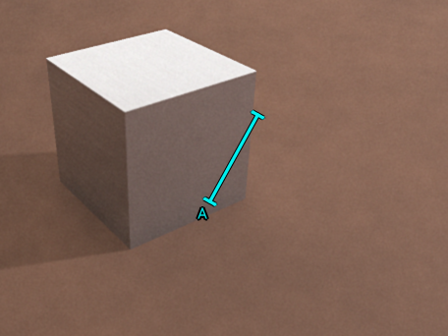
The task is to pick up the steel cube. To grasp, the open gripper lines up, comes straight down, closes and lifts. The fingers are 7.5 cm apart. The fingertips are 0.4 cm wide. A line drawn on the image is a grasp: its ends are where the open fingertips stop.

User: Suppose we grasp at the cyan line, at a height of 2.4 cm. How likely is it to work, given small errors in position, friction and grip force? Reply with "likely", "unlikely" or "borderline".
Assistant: unlikely
